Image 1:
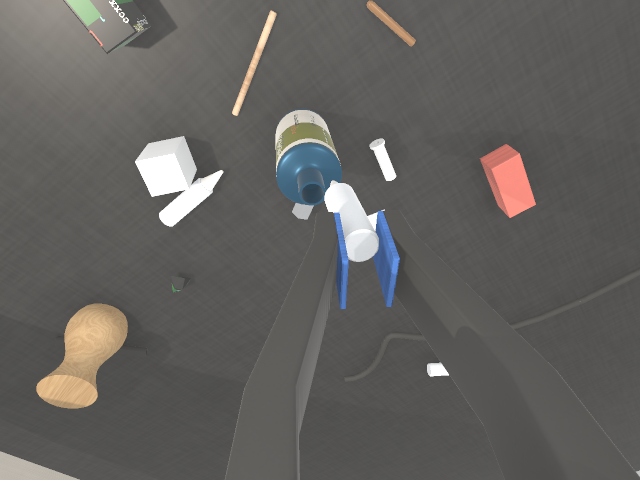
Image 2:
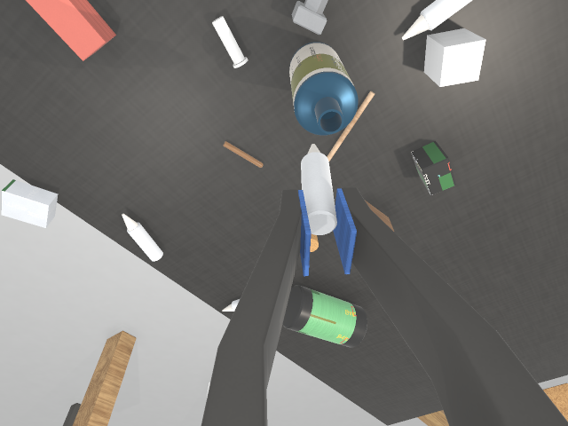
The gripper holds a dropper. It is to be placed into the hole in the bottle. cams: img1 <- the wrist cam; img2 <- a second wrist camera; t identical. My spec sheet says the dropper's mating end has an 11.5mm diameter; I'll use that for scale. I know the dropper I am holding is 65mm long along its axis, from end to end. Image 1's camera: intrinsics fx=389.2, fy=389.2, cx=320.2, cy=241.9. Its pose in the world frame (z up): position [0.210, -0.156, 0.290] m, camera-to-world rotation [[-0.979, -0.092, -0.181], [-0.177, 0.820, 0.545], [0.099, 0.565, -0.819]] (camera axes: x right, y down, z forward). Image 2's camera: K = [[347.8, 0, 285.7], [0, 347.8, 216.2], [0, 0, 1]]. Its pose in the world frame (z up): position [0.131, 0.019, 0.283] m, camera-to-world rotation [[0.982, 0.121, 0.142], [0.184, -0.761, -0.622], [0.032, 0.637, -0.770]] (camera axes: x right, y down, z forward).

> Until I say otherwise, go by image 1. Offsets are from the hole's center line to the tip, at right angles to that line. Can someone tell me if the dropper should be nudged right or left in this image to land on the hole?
It should be nudged left.
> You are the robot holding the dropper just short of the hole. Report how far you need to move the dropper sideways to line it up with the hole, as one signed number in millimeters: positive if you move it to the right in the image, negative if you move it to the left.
-12.2 mm
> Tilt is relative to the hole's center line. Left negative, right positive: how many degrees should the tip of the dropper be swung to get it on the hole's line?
3°
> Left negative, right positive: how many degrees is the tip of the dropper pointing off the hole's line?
-3°
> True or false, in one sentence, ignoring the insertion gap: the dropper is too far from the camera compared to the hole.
False, it is not too far from the camera.
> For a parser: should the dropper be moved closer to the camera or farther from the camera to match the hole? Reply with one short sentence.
It should be moved farther from the camera.
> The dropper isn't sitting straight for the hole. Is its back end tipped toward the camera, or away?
Toward
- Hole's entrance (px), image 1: (312, 193)
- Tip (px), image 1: (333, 182)
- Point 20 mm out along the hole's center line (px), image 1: (315, 211)
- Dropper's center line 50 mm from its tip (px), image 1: (353, 228)
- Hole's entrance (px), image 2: (330, 122)
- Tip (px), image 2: (313, 145)
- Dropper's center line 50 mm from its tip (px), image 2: (318, 202)
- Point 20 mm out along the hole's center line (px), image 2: (336, 138)
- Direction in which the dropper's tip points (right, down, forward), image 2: [0.01, -0.68, 0.73]
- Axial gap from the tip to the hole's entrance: 8.1 mm
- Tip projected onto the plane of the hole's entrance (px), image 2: (312, 138)
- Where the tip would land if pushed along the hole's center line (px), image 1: (331, 175)
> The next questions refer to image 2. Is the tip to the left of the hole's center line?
Yes
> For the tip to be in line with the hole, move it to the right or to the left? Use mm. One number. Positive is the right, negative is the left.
12.9
